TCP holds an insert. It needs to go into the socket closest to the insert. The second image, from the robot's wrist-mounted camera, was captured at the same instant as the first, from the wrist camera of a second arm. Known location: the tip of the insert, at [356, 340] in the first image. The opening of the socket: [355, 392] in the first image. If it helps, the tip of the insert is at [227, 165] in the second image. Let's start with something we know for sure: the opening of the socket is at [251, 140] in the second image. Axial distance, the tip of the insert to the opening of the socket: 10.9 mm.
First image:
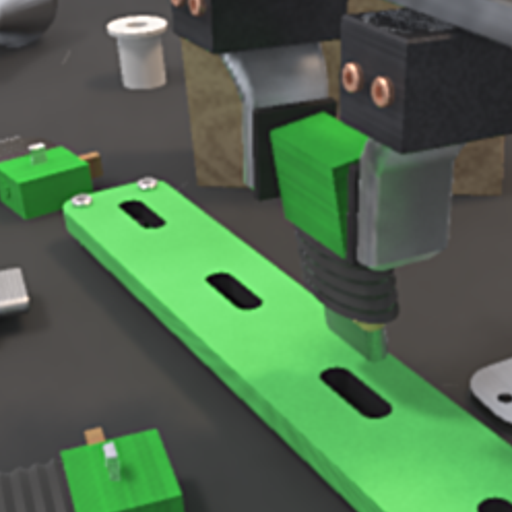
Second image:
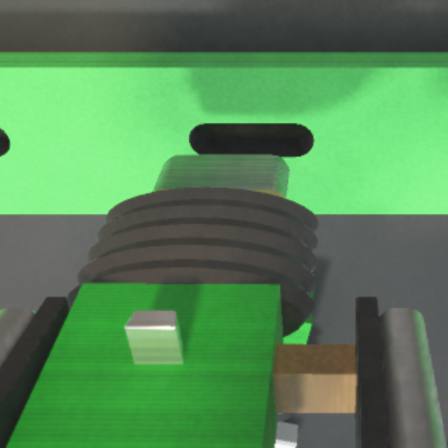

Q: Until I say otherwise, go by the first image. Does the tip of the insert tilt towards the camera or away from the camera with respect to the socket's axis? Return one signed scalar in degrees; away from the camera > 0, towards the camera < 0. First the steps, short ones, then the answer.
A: If it were straight, the insert would be seen about 59° from end-on
It's seen about 56° from end-on
Its rear end leans 59 - 56 = 3° towards the camera, so its tip points away from the camera
=> +3

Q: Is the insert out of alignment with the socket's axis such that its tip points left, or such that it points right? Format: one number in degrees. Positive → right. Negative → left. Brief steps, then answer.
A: Tip at [356, 340]
30 mm back along its center line: [338, 213]
If it were straight, that would be at [351, 208]
The difference has a component of 13.7 px left
At about 5.18 px/mm, that's 13.7 / 5.18 = 2.6 mm
Its rear end leans asin(2.6 / 30) = 5° that way, so its tip points right
=> +5

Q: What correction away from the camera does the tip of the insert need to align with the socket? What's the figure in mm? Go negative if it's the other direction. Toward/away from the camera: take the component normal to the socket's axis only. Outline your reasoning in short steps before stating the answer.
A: The first image: tip at [356, 340], socket at [355, 392]
The second image: tip at [227, 165], socket at [251, 140]
Let g be the gap along the axis, d the offset away from the first image's camera, and s the offset to the right in the first image
s ≈ 0.7 mm
In the first image it looks 10.8 mm out along the axis: 0.83 g + 0.56 d = 10.8
In the second image it looks -2.7 mm across the axis (right is positive): -0.96 d + 0.27 s = -2.7
Solving: g = 11.0 mm, d = 3.0 mm
=> -3.0
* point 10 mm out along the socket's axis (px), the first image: [353, 351]
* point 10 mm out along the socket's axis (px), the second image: [242, 173]
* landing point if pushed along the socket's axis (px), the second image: [238, 129]
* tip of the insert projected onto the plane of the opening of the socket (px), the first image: [358, 383]
